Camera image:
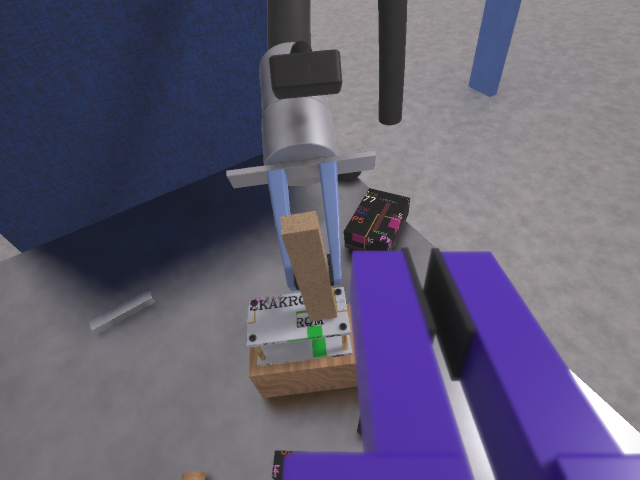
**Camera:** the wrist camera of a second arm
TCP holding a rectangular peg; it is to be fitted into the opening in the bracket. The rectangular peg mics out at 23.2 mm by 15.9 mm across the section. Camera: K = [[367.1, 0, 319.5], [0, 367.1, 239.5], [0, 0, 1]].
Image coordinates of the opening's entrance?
(309,318)
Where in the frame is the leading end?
(322,311)
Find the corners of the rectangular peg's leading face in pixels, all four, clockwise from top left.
(309,305), (335,301), (337,317), (310,321)
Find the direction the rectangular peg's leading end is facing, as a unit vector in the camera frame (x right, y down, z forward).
[0.14, 0.64, 0.75]
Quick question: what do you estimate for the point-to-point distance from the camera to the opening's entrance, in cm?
32.3 cm
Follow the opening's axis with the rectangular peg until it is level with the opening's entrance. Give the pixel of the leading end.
(323,313)
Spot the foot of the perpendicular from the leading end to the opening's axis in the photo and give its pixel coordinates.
(309,316)
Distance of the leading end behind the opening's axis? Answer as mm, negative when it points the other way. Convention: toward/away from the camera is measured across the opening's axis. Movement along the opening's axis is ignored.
1.8
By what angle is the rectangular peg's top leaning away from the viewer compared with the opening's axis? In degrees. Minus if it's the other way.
-1
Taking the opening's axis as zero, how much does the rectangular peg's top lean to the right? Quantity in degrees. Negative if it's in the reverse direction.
-2
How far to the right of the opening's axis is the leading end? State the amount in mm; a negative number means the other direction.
12.2
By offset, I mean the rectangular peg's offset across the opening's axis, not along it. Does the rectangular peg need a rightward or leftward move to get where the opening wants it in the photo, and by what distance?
Leftward, 12.2 mm
